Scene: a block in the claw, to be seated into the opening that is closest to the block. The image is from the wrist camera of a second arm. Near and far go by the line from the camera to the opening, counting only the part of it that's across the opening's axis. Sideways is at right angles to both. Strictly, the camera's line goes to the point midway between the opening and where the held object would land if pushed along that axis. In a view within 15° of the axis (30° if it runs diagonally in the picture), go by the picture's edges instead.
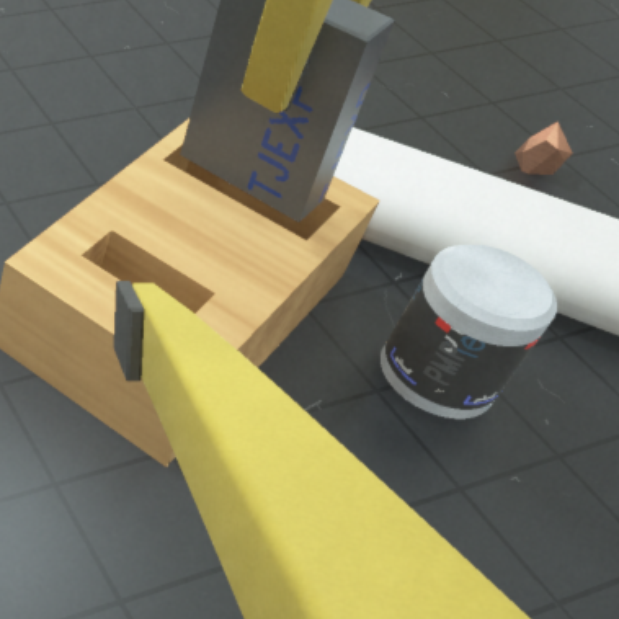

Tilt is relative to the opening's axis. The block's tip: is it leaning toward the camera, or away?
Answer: away

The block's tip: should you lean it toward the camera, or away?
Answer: toward

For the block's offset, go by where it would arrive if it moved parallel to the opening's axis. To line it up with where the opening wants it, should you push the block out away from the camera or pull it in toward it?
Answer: Push out

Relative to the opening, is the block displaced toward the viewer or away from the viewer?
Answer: Toward the viewer

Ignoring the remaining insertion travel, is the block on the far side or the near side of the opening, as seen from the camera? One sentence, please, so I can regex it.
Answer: It is on the near side.

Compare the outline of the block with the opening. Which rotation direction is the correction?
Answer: Counterclockwise

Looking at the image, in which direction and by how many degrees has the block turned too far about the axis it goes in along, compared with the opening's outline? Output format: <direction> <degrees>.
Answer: clockwise 3

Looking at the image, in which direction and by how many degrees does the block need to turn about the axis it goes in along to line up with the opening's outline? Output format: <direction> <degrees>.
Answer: counterclockwise 3

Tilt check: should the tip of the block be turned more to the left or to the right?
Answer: left

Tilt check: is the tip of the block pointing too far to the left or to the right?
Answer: right

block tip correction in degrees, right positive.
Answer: -2
